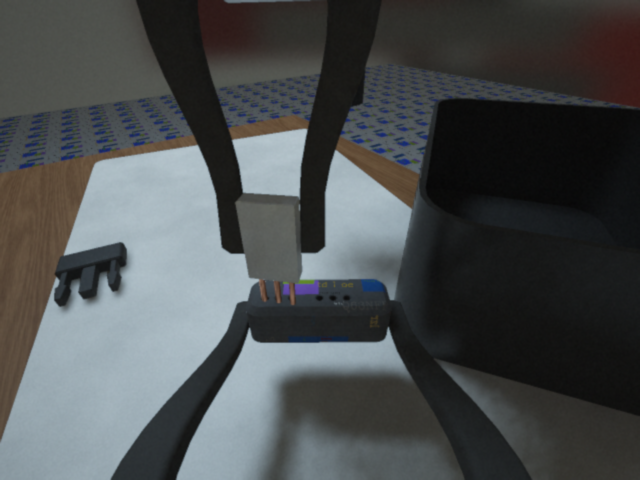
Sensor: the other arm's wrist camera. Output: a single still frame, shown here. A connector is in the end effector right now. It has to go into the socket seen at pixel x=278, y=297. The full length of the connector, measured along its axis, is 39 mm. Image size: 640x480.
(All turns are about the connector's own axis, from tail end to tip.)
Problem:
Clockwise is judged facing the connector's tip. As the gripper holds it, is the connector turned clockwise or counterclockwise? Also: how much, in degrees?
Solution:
Counterclockwise, 10°

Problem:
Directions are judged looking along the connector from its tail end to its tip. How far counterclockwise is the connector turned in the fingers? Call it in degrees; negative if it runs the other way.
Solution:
-10
